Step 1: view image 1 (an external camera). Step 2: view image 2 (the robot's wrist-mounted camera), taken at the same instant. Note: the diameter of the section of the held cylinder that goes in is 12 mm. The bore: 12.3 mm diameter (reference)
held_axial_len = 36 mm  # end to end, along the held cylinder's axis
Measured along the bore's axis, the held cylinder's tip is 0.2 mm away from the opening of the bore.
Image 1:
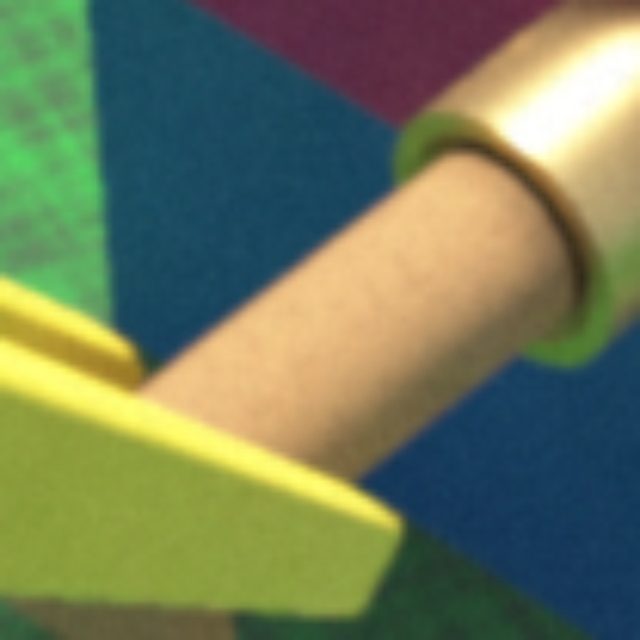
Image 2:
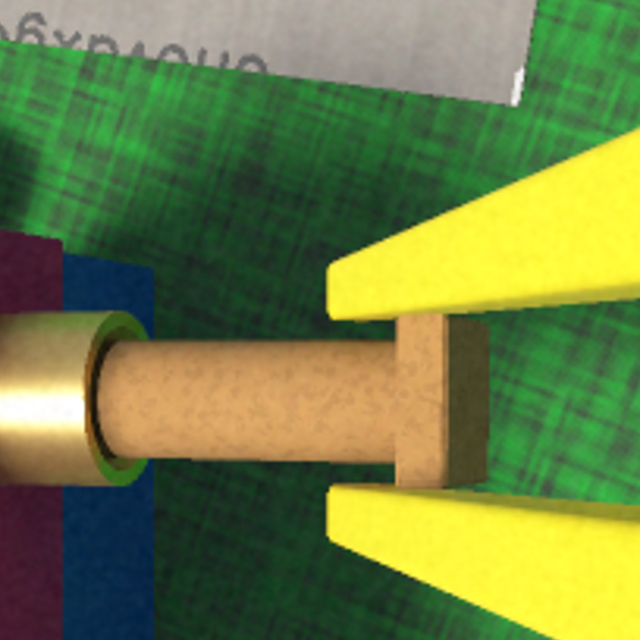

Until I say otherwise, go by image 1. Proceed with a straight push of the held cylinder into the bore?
Yes. It's lined up and straight, so push it straight in.
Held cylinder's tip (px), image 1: (500, 240)
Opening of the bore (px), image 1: (502, 239)
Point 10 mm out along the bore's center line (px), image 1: (390, 327)
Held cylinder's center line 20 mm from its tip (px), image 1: (271, 417)
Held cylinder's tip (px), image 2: (124, 398)
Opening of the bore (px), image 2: (122, 398)
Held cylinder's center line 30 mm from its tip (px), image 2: (405, 401)
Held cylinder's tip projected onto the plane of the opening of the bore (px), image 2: (122, 398)
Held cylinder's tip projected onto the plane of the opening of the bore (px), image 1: (502, 238)
